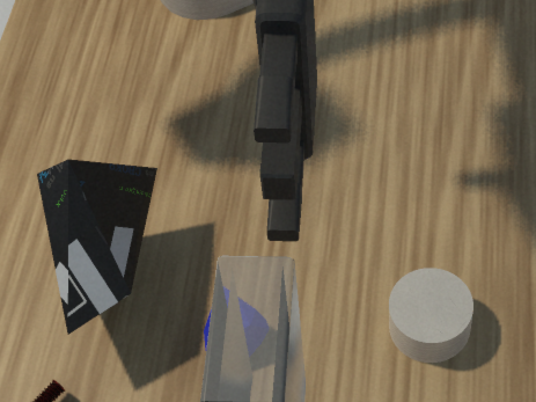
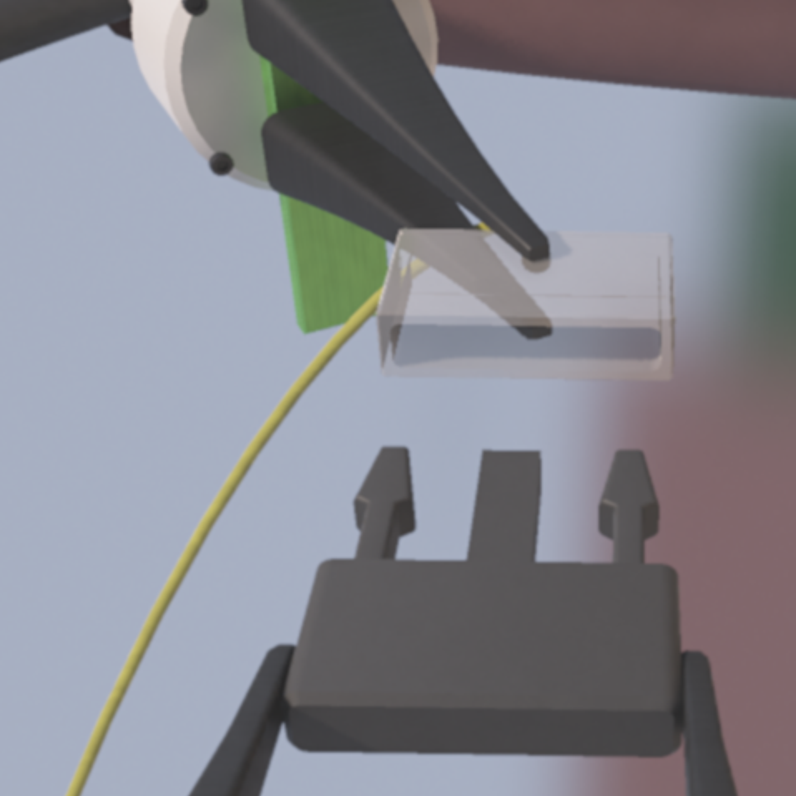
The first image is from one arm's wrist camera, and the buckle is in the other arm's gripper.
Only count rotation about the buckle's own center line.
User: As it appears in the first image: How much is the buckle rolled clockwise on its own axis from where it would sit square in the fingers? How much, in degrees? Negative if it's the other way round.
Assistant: 0
